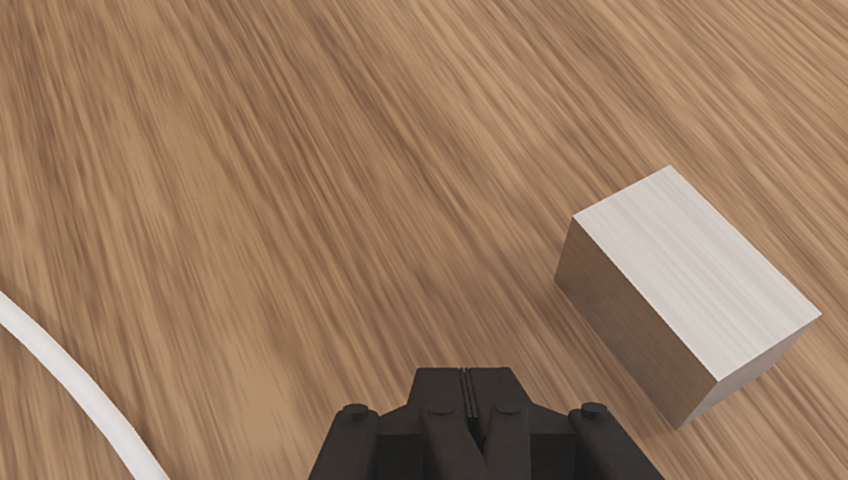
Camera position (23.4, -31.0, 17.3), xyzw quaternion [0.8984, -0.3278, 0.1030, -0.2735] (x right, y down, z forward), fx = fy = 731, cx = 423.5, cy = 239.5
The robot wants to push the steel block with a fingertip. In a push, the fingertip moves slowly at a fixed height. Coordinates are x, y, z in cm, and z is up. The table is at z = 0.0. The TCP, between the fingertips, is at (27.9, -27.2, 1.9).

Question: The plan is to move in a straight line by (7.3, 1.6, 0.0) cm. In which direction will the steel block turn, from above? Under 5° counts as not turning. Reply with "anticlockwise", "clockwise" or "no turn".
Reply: clockwise
